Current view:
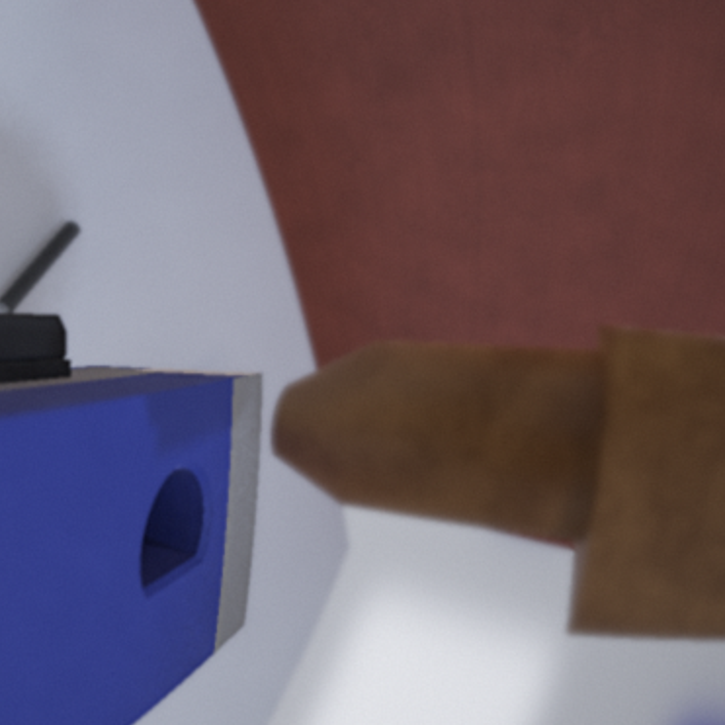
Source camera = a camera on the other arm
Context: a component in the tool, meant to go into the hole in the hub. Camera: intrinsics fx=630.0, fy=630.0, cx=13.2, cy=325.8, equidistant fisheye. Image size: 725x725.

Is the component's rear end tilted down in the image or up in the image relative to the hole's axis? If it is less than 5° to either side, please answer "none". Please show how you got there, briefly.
Leading end at (289, 424)
20 mm back along its center line: (566, 455)
If it were straight, that would be at (565, 440)
The difference has a component of 18.7 px down in the image
At about 16.35 px/mm, that's 18.7 / 16.35 = 1.1 mm
Its rear end leans asin(1.1 / 20) = 3° that way, so its leading end points up in the image
Final answer: none
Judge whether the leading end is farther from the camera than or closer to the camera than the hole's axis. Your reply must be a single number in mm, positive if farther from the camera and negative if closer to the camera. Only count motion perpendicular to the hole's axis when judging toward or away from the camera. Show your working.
Leading end at (289, 424), hole at (179, 536)
Gap along the axis ≈ 12.3 mm
Pushed straight in, it lands at (146, 412)
Its miss has a component of 53.9 px closer to the camera
Scale that way ≈ 5.33 px/mm
Offset = 53.9 / 5.33 = 10.1 mm
Final answer: -10.1
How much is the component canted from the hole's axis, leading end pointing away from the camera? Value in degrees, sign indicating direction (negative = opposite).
6
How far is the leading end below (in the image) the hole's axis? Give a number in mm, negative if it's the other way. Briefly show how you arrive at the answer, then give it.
Leading end at (289, 424), hole at (179, 536)
Gap along the axis ≈ 12.3 mm
Pushed straight in, it lands at (146, 412)
Its miss has a component of 116.8 px up in the image
Scale that way ≈ 11.4 px/mm
Offset = 116.8 / 11.4 = 10.2 mm
Final answer: -10.2
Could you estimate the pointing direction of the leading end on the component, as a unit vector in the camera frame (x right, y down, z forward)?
[-0.64, -0.03, 0.77]
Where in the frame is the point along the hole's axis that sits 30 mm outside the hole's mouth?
(505, 584)
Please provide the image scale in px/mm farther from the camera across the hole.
4.7
